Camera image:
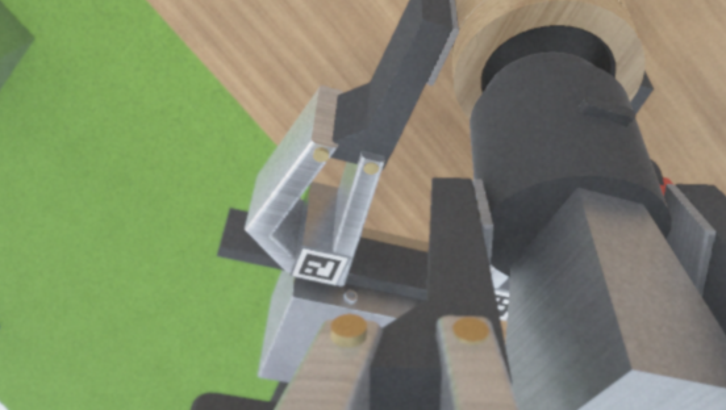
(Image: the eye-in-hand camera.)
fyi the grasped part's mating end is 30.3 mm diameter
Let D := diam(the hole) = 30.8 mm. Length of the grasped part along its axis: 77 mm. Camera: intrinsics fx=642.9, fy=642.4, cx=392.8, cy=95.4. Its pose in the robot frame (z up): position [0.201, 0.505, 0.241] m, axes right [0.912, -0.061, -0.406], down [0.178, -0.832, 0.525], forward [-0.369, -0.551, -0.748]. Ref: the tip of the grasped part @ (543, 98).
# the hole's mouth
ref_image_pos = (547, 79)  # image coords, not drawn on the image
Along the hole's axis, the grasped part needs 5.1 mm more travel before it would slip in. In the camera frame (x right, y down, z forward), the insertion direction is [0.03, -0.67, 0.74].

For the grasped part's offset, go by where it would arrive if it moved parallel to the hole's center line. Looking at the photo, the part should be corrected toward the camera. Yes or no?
Yes
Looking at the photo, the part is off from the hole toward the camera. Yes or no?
No
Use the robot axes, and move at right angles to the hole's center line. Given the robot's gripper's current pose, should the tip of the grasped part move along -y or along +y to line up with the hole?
+y
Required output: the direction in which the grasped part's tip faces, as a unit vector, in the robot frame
[-0.37, 0.15, -0.92]
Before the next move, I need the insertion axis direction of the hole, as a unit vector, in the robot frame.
[-0.37, 0.15, -0.92]
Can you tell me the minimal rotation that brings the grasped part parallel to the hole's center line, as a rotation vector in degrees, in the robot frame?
[0, 0, 0]
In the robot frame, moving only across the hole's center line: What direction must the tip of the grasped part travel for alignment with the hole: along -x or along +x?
+x
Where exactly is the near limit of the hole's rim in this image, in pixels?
(537, 30)
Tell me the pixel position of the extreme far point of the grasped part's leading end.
(552, 138)
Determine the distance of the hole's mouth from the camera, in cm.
16.3 cm
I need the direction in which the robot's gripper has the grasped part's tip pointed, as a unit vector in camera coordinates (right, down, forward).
[0.03, -0.67, 0.74]
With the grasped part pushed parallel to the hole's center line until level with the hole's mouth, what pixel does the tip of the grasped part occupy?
(541, 84)
